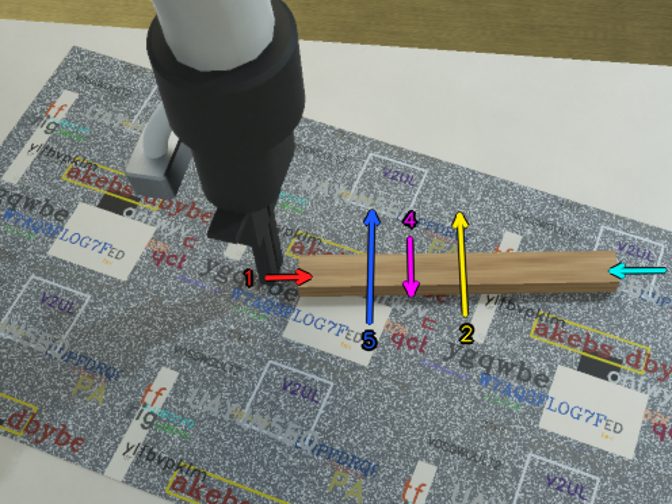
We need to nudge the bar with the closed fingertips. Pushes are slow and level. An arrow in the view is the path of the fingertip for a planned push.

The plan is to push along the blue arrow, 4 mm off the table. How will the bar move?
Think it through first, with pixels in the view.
The push goes from (369, 322) to (372, 212).
In the view, it goes mostly up.
The center of mass is at (458, 273).
The push's line passes left of the center of mass.
Pushing up, left of the center of mass, turns it clockwise.
Answer: It slides, and turns clockwise by about 35° (seen from above).
